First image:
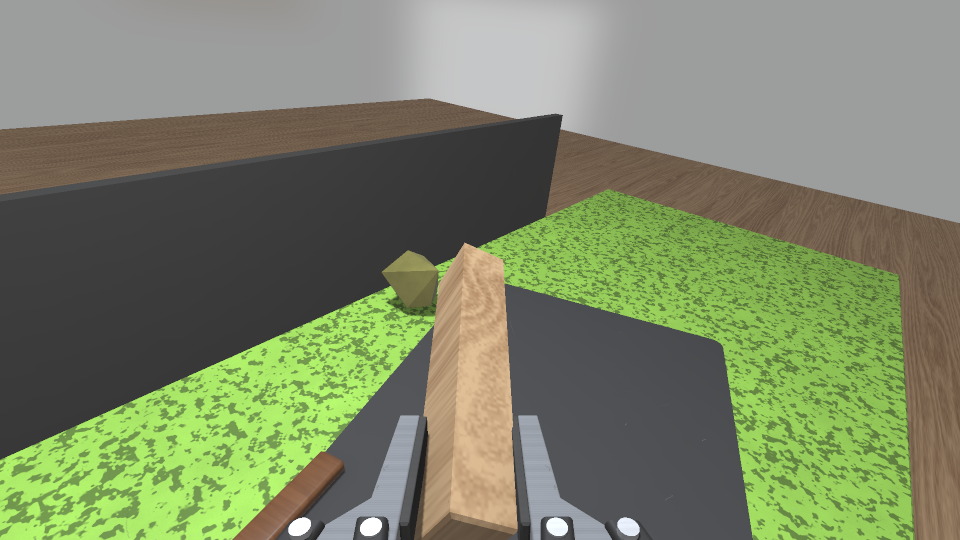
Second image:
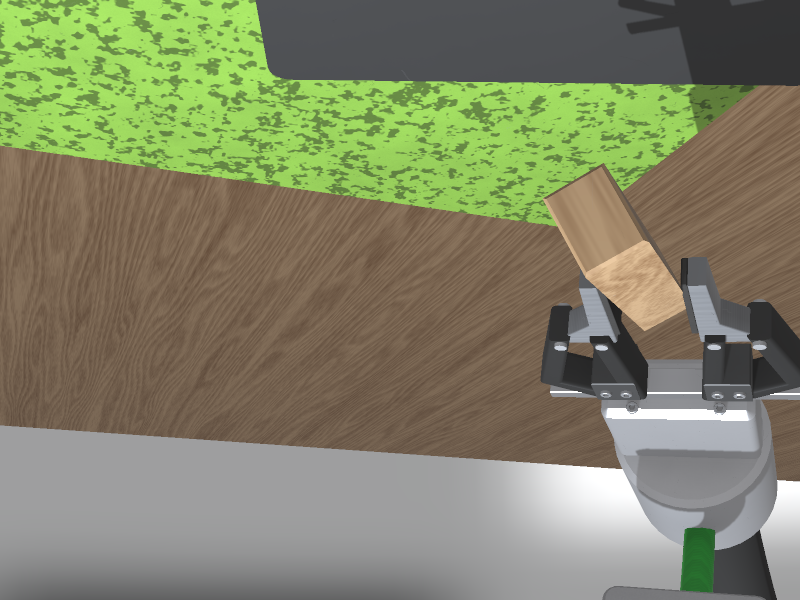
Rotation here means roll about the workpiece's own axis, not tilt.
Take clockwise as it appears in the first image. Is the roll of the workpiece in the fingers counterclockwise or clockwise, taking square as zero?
Clockwise
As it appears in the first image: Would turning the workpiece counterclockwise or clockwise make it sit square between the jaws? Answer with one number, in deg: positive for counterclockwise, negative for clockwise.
28.5
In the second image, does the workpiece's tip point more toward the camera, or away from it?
Toward
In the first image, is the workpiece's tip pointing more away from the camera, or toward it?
Away
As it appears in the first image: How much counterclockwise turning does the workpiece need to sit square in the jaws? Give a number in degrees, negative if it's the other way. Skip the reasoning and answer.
28.5
